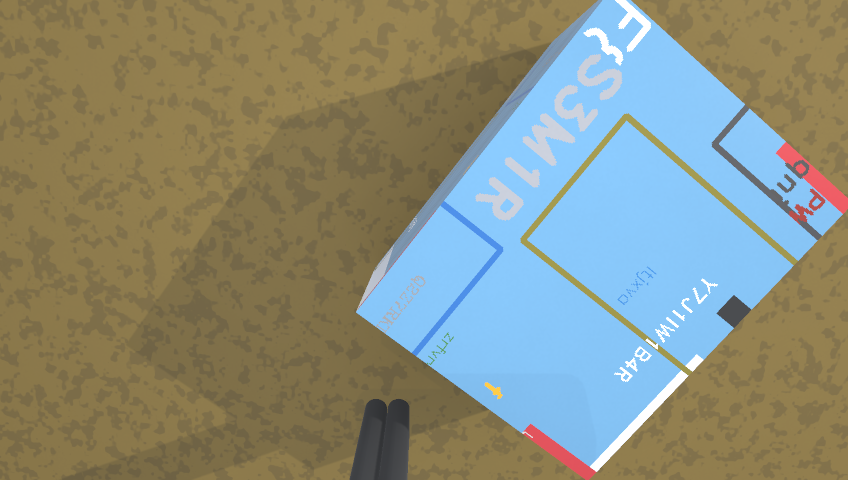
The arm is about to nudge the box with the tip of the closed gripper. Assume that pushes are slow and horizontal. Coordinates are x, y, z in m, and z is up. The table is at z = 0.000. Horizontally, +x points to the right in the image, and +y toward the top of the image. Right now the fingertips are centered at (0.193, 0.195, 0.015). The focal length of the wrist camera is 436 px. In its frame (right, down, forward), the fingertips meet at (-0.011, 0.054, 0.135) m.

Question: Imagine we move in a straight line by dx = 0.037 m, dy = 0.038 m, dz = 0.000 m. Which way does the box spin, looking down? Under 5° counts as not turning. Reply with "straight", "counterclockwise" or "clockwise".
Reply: straight
